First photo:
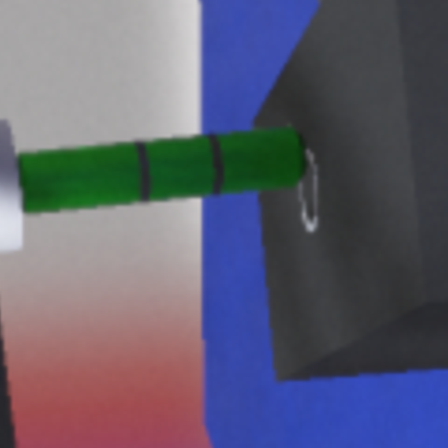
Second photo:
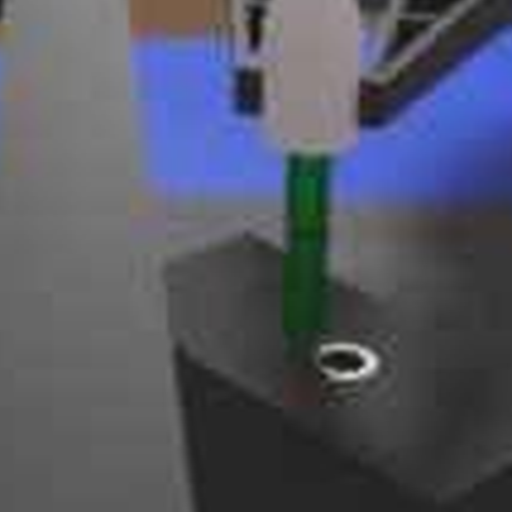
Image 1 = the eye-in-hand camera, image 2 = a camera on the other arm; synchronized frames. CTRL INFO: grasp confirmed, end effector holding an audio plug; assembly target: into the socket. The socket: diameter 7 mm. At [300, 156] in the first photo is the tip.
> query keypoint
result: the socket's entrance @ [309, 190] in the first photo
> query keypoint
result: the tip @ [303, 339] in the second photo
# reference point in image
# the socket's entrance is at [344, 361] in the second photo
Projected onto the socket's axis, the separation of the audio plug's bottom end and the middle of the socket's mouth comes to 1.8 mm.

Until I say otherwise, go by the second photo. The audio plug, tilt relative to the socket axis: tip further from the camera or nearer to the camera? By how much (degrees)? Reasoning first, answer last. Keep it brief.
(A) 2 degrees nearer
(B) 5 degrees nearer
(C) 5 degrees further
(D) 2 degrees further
Tip at [303, 339]
30 mm back along its center line: [309, 139]
If it were straight, that would be at [314, 146]
The difference has a component of 7.2 px further from the camera
At about 2.8 px/mm, that's 7.2 / 2.8 = 2.6 mm
Its rear end leans asin(2.6 / 30) = 5° that way, so its tip points nearer to the camera
Answer: B

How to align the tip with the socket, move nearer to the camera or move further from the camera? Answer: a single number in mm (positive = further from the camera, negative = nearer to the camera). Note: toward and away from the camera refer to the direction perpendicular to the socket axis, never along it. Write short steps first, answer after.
The second photo: tip at [303, 339], socket at [344, 361]
The first photo: tip at [300, 156], socket at [309, 190]
Let g be the gap along the axis, d the offset away from the second photo's camera, and s the offset to the right in the second photo
s ≈ -6.0 mm
In the second photo it looks 2.6 mm out along the axis: 0.86 g + 0.51 d + 0.01 s = 2.6
In the first photo it looks 0.7 mm out along the axis: 0.98 g - 0.17 d + 0.12 s = 0.7
Solving: g = 1.8 mm, d = 2.1 mm
Answer: -2.1

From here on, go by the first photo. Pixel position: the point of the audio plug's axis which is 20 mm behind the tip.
[110, 175]

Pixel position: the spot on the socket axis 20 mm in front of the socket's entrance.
[123, 204]

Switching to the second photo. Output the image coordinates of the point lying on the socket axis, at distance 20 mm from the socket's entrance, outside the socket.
[353, 234]

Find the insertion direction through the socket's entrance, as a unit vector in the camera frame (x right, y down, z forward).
[-0.03, 0.92, 0.39]

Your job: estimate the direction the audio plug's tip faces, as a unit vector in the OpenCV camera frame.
[-0.01, 0.95, 0.31]

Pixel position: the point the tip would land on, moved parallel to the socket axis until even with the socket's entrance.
[302, 350]

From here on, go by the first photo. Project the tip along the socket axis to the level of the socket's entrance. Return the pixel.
[318, 154]

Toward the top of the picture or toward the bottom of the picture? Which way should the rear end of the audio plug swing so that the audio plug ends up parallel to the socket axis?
up

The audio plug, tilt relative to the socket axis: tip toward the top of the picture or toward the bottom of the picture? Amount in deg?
2 degrees up
